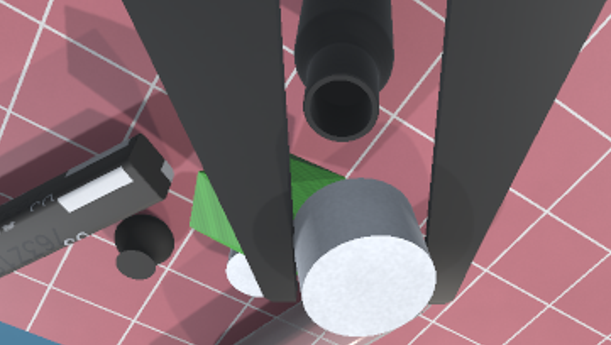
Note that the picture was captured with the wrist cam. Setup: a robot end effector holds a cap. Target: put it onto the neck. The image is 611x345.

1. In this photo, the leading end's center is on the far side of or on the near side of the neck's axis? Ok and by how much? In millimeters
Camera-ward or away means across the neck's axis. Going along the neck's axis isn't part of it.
1.1 mm to the far side
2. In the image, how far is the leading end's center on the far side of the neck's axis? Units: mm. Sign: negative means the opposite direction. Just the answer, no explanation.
1.1
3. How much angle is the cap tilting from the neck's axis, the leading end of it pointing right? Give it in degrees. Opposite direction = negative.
-10
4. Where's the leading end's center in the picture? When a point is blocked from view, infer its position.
[353, 229]
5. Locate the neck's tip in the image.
[341, 109]
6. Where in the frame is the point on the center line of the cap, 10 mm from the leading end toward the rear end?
[364, 267]
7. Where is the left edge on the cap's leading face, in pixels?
[291, 233]
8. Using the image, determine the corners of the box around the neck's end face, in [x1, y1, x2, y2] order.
[302, 73, 379, 142]
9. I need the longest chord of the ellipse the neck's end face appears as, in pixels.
77
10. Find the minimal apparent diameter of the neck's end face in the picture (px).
69
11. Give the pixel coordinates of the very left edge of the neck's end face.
[302, 107]
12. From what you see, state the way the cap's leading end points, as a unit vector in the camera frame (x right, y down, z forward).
[-0.20, -0.68, 0.70]
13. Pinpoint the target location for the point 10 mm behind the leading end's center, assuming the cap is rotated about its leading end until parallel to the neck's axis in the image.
[352, 267]
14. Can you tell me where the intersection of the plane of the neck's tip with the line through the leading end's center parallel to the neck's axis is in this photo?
[356, 115]
